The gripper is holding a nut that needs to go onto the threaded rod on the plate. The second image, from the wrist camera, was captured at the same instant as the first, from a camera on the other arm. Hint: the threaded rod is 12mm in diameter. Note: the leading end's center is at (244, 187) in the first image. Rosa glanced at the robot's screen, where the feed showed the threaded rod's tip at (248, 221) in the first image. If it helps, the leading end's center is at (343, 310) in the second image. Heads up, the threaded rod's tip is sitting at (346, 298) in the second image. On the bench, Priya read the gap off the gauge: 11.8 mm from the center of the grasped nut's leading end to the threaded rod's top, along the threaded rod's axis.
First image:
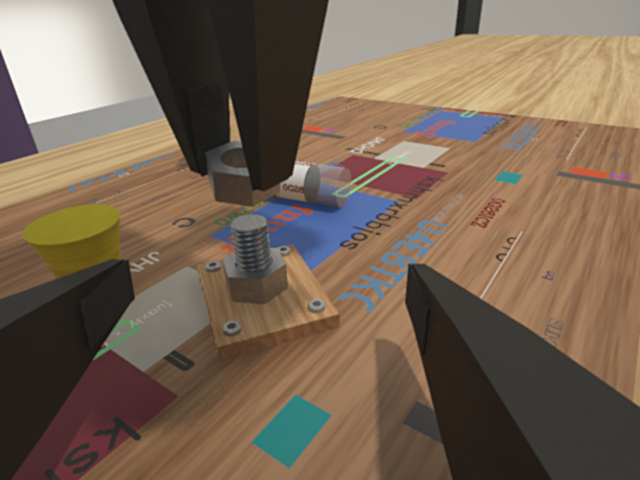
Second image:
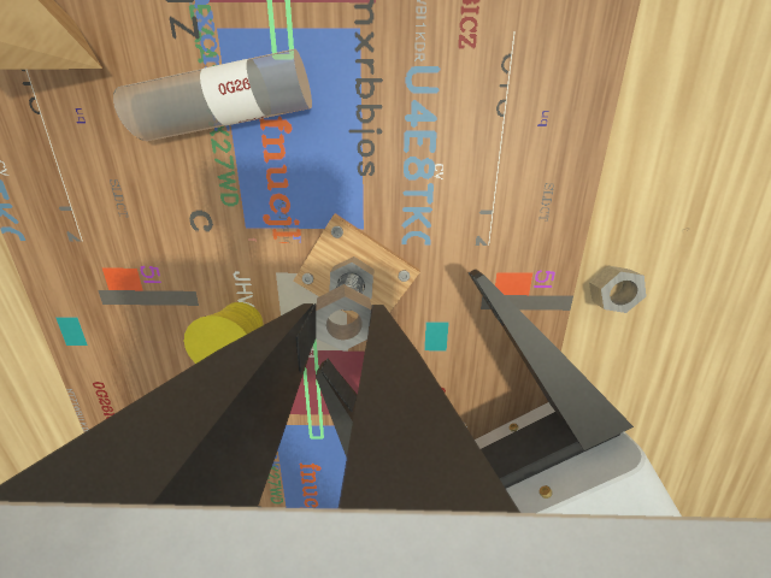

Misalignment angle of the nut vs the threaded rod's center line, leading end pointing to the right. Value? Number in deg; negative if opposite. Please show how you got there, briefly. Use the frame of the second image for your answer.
Leading end at (343, 310)
10 mm back along its center line: (344, 324)
If it were straight, that would be at (339, 322)
The difference has a component of 5.4 px to the right
At about 2.88 px/mm, that's 5.4 / 2.88 = 1.9 mm
Its rear end leans asin(1.9 / 10) = 11° that way, so its leading end points to the left
Answer: -11
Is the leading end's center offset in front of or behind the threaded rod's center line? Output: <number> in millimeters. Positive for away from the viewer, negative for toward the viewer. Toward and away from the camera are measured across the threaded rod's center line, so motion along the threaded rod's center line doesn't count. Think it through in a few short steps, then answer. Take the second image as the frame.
The second image: leading end at (343, 310), threaded rod at (346, 298)
The first image: leading end at (244, 187), threaded rod at (248, 221)
Let g be the gap along the axis, d the offset away from the second image's camera, and s the offset to the right in the second image
s ≈ 0.1 mm
In the second image it looks 4.8 mm out along the axis: 0.4 g + 0.92 d = 4.8
In the first image it looks 10.5 mm out along the axis: 0.9 g - 0.18 d - 0.4 s = 10.5
Solving: g = 11.7 mm, d = 0.1 mm
Answer: +0.1
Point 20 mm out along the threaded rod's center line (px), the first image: (240, 161)
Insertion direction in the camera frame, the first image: [0.03, 0.87, 0.49]
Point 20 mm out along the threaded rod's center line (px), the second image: (339, 320)
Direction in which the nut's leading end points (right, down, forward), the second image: [-0.15, -0.43, 0.89]
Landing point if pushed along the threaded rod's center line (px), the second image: (347, 298)
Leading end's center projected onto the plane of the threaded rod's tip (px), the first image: (248, 222)
